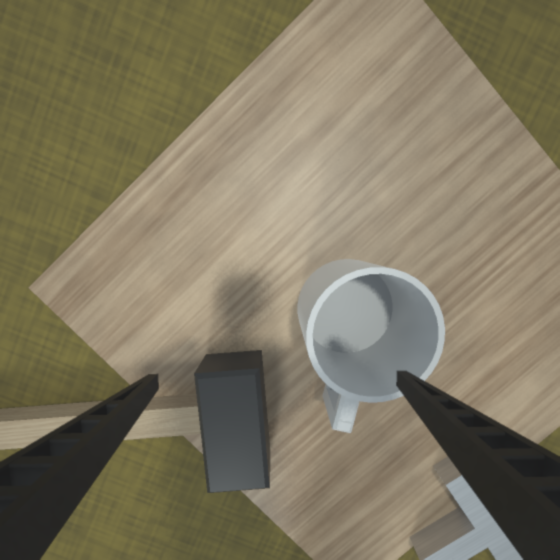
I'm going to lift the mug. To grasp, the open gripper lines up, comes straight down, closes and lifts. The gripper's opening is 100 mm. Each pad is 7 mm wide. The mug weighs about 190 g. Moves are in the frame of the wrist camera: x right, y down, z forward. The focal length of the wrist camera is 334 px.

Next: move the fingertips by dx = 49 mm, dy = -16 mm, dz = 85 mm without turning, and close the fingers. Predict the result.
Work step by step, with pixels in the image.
Open fingertips: (277, 320) and (425, 318)
Their height above the table: 39 mm
Way in: clear.
The fingers overlap it by 40 mm from their tips.
Width at the pads: 77 mm
Once gripped, the pads press on it head-on.
Weight: about 190 g
Center of mass: (354, 325), 7 mm horizontally from the middle of where it's gripped
The pads can hold that.
Answer: It's held firmly, and lifts cleanly.
